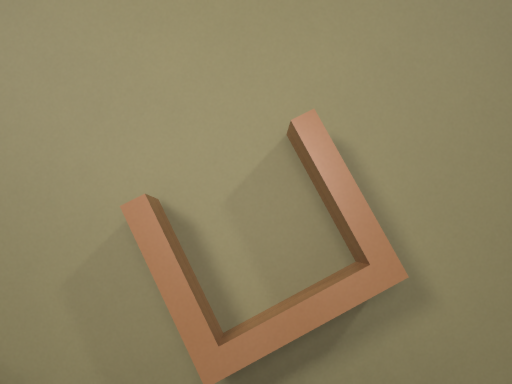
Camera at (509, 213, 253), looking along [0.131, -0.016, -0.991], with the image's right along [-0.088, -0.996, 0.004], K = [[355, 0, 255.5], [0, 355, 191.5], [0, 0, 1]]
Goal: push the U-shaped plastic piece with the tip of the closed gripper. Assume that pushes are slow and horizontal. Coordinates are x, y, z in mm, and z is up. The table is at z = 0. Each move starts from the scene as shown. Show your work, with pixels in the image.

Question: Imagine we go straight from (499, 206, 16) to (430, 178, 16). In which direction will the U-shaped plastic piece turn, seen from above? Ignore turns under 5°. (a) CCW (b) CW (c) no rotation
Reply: Center of mass: (273, 262)
Path: (267, 254) to (321, 359)
Looking along the push, its line passes 1 mm right of the center of mass.
That leaves almost no lever to turn it.
Answer: c

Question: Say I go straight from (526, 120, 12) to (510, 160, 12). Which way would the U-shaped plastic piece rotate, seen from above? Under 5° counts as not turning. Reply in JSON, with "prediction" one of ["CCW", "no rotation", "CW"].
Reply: Center of mass: (273, 262)
Path: (388, 202) to (333, 231)
Looking along the push, its line passes 1 mm left of the center of mass.
That leaves almost no lever to turn it.
Answer: {"prediction": "no rotation"}

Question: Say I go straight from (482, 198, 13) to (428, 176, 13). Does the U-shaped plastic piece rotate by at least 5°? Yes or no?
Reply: Center of mass: (273, 262)
Path: (281, 277) to (323, 360)
The line of the push goes through the center of mass.
That leaves almost no lever to turn it.
Answer: No
